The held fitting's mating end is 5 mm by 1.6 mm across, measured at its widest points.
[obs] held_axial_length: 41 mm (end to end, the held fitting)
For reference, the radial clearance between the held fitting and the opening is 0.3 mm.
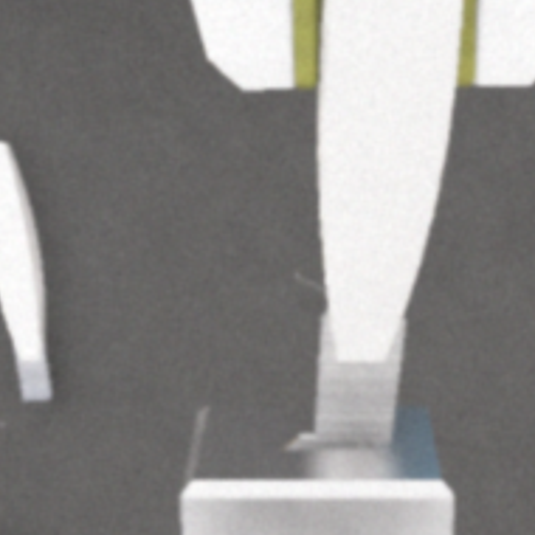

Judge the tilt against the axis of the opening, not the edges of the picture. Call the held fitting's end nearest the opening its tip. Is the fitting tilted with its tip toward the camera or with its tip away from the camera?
It's tilted 18.7° with its tip away from the camera.

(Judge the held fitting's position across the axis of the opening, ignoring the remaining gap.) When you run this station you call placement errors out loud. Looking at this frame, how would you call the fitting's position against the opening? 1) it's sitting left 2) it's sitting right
2

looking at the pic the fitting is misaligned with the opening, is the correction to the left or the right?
to the left

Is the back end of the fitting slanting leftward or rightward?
It slants rightward.

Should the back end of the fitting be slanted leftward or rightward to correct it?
It should be slanted leftward.
